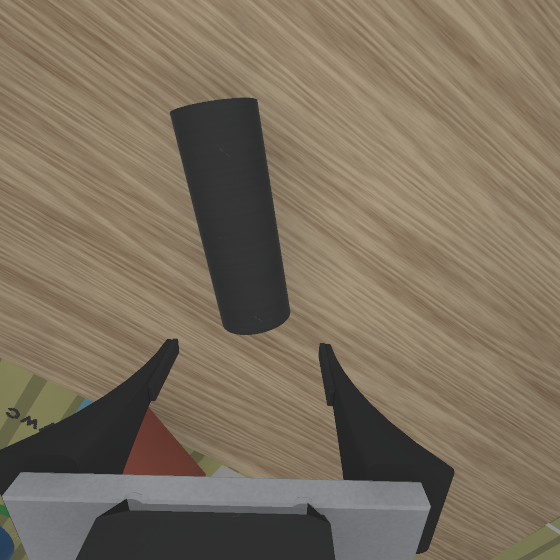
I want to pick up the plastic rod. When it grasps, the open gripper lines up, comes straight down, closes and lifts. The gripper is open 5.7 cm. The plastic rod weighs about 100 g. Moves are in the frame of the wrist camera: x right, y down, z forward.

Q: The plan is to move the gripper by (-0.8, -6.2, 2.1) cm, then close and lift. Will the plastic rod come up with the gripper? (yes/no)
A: yes

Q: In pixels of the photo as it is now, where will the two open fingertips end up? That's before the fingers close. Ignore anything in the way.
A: (176, 204) and (297, 208)
